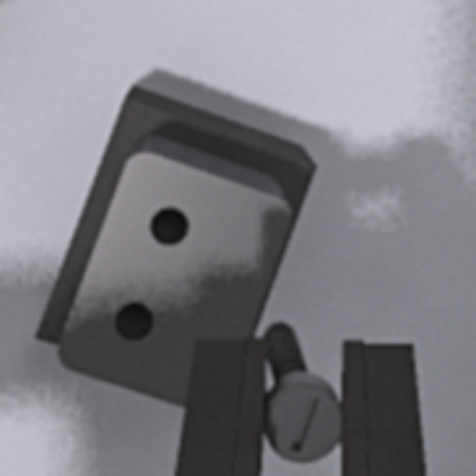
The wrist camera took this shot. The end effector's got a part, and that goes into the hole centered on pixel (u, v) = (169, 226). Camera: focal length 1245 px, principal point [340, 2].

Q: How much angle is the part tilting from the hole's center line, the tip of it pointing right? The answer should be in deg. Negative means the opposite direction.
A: 0

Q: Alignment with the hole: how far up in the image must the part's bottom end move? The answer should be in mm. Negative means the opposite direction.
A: 8.6
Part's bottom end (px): [279, 337]
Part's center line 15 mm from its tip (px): [290, 376]
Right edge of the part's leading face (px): [296, 336]
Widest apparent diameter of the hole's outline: 40 px
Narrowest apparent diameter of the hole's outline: 39 px
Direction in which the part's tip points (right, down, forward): [-0.13, -0.01, 0.99]

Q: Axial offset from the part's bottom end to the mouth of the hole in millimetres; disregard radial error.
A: Hard to tell from nearly end-on: about 12 to 30 mm. A look from the side would settle it.
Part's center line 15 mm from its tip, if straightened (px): [289, 377]
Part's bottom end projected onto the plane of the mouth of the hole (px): [266, 286]
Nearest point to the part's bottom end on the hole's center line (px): [166, 267]
